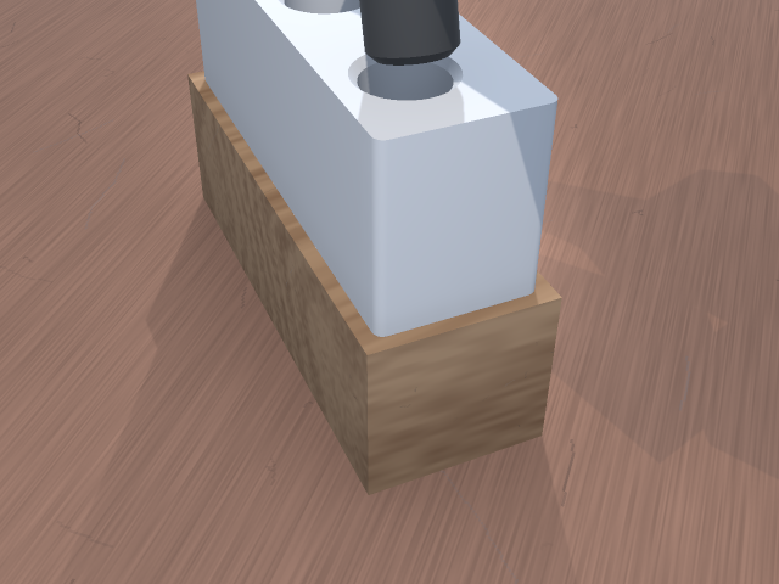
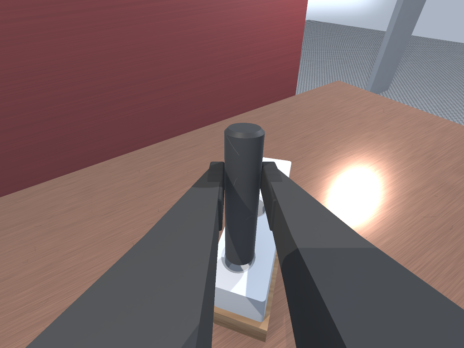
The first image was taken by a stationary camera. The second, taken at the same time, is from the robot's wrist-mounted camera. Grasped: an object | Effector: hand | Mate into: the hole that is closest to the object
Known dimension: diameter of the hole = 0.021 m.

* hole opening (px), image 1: (405, 72)
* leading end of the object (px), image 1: (413, 56)
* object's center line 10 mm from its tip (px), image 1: (409, 8)
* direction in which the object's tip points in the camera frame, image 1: [0.10, 0.90, 0.42]
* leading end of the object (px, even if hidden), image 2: (239, 254)
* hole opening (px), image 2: (238, 255)
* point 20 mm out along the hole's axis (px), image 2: (236, 241)
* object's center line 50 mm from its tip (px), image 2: (241, 197)
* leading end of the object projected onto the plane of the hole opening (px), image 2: (239, 257)
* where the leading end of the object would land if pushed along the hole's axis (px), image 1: (412, 72)

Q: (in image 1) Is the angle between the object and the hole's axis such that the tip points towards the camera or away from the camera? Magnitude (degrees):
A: towards, 14°
